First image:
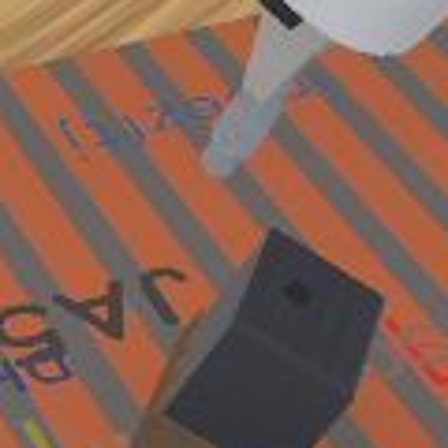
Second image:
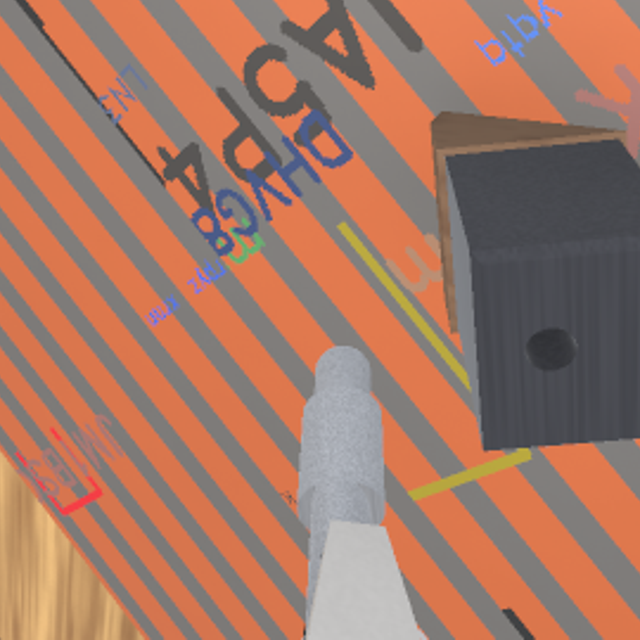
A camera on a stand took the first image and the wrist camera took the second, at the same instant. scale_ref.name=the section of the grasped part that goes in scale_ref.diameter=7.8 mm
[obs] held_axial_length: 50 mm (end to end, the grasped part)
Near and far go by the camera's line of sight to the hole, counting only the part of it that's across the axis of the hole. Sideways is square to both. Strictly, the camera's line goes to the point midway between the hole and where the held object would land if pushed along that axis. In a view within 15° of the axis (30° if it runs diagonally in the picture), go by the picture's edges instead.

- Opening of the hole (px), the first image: (298, 293)
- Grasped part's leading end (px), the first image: (214, 166)
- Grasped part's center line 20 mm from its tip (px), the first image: (253, 111)
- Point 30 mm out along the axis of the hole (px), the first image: (366, 208)
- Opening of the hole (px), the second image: (551, 349)
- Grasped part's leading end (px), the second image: (343, 363)
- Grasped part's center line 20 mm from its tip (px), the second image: (341, 485)
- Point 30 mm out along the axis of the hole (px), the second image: (606, 505)
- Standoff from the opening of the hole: 10.8 mm
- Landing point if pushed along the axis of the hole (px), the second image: (343, 317)
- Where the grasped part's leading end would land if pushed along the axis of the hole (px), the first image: (192, 197)
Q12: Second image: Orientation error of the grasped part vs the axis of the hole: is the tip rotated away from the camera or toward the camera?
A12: Toward
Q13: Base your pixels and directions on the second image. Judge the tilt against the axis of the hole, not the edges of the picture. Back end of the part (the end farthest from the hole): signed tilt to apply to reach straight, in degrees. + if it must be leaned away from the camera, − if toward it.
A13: -6°
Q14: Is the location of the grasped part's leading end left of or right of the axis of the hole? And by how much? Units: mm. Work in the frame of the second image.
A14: Left, 30.8 mm
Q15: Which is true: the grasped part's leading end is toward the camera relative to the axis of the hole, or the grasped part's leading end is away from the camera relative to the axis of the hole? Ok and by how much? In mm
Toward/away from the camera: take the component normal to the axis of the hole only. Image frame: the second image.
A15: Toward, 12.1 mm
